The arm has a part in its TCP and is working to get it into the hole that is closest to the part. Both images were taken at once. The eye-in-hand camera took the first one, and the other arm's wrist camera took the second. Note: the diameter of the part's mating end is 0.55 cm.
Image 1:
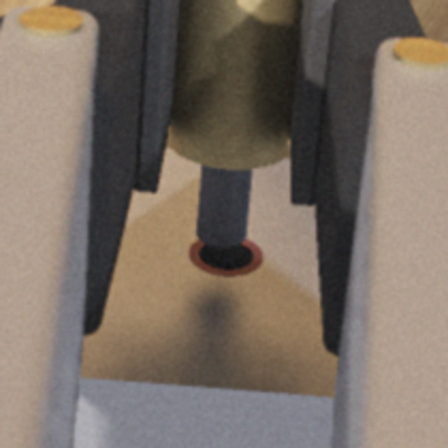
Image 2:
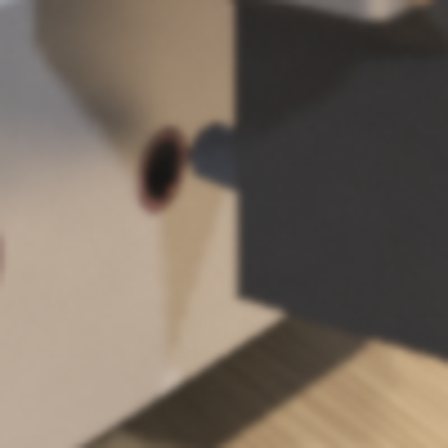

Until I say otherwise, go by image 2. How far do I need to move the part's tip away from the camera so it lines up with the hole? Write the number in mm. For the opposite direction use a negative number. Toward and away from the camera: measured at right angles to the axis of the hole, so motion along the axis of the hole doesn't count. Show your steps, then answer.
Image 2: tip at (200, 146), hole at (162, 169)
Image 1: tip at (220, 241), hole at (226, 255)
Let g be the gap along the axis, d the offset away from image 2's camera, and s the offset downward in image 2
s ≈ -3.0 mm
In image 2 it looks 2.7 mm out along the axis: 0.85 g + 0.52 d = 2.7
In image 1 it looks -0.7 mm across the axis (right is positive): -0.9 d + 0.43 s = -0.7
Solving: g = 3.6 mm, d = -0.7 mm
=> 0.7

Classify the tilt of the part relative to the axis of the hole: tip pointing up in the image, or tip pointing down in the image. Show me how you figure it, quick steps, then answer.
Tip at (200, 146)
10 mm back along its center line: (293, 183)
If it were straight, that would be at (294, 172)
The difference has a component of 11.2 px down in the image
At about 11.34 px/mm, that's 11.2 / 11.34 = 1.0 mm
Its tail end leans asin(1.0 / 10) = 6° that way, so its tip points up in the image
=> Up

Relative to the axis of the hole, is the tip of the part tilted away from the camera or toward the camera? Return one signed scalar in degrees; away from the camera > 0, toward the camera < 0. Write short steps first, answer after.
Tip at (200, 146)
10 mm back along its center line: (293, 183)
If it were straight, that would be at (294, 172)
The difference has a component of 2.7 px away from the camera
At about 5.46 px/mm, that's 2.7 / 5.46 = 0.5 mm
Its tail end leans asin(0.5 / 10) = 3° that way, so its tip points toward the camera
=> -3
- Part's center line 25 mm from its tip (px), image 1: (240, 17)
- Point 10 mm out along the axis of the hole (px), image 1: (233, 175)
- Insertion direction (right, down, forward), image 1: [-0.09, 0.93, 0.37]
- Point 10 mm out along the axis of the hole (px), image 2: (254, 195)
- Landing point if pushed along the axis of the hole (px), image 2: (167, 137)
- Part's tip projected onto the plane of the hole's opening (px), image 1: (218, 269)

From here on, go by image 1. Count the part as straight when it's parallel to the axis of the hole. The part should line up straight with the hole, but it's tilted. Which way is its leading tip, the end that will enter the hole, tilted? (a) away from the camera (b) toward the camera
b

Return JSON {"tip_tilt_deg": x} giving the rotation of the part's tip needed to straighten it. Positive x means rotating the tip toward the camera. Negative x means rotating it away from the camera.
{"tip_tilt_deg": -6}
